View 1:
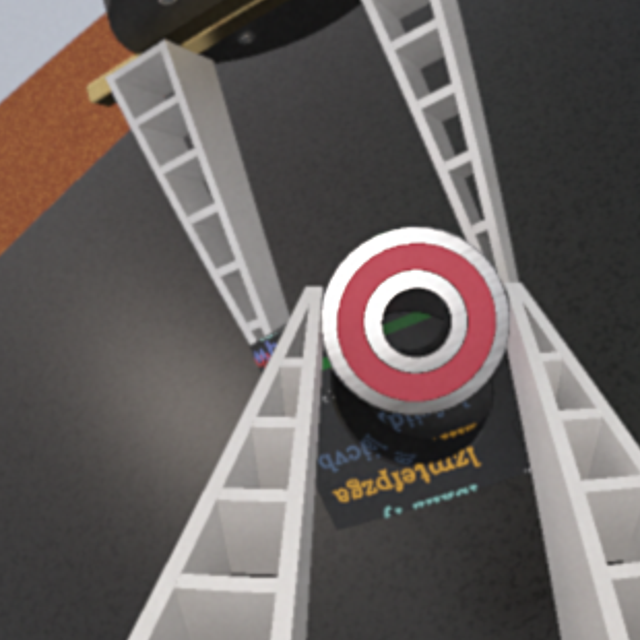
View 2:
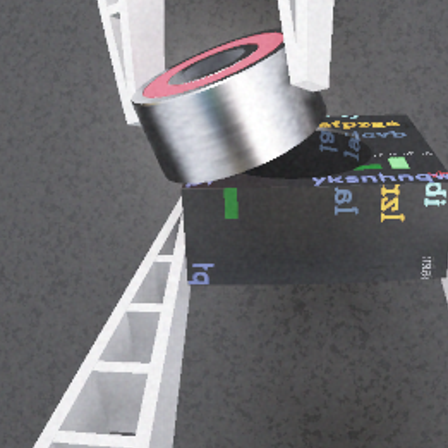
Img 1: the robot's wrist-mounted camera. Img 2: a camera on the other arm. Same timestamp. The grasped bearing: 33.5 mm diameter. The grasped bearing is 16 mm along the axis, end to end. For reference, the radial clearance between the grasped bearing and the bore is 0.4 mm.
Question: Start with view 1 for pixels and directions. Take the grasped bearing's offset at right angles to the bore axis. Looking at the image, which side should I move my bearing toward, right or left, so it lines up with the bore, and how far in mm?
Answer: Left, 2 mm
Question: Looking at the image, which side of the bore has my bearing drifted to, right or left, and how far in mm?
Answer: Right, 2 mm
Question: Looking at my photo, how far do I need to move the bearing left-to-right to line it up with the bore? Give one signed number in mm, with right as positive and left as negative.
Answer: -2 mm
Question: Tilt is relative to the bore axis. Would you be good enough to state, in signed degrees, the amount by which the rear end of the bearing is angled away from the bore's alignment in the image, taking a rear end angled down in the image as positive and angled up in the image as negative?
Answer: -10.8°
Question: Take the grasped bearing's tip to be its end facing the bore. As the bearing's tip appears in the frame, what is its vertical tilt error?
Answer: Tip tilted down
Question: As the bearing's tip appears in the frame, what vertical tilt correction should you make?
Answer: Tip tilted up
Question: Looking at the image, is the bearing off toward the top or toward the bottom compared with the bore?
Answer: It's off toward the top of the image.
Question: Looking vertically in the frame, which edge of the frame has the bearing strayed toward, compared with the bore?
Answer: The top edge
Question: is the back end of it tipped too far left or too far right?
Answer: right
